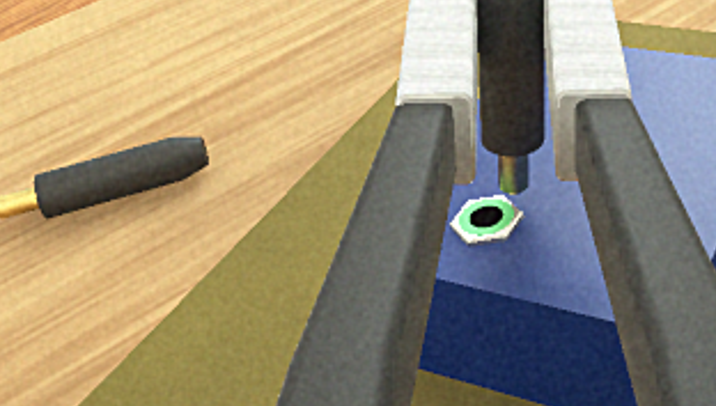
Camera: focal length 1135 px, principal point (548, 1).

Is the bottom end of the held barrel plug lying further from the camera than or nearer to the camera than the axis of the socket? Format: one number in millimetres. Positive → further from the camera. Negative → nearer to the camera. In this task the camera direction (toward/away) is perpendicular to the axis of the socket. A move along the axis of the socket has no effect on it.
3.9

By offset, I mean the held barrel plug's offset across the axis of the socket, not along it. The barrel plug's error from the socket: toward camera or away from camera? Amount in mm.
Away from camera, 3.9 mm.

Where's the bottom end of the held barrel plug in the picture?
(513, 188)

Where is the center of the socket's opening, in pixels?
(486, 216)

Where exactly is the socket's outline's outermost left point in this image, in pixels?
(469, 220)

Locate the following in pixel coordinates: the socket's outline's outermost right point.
(503, 213)

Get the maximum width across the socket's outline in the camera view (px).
35 px

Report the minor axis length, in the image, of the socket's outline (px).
22 px

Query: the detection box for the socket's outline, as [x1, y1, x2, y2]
[469, 205, 503, 228]

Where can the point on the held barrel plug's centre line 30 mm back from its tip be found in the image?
(511, 45)

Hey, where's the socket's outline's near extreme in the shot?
(488, 227)

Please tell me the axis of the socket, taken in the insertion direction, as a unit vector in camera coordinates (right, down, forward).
[0.14, 0.87, 0.48]

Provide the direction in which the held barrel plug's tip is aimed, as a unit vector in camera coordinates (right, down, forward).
[0.00, 0.89, 0.46]

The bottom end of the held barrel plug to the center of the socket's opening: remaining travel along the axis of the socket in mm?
1.9 mm

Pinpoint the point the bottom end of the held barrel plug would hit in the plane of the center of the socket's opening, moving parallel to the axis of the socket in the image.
(515, 196)

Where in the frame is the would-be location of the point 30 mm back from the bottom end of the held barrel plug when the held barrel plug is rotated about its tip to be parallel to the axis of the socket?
(485, 49)

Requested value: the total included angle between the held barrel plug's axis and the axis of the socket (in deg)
8 deg
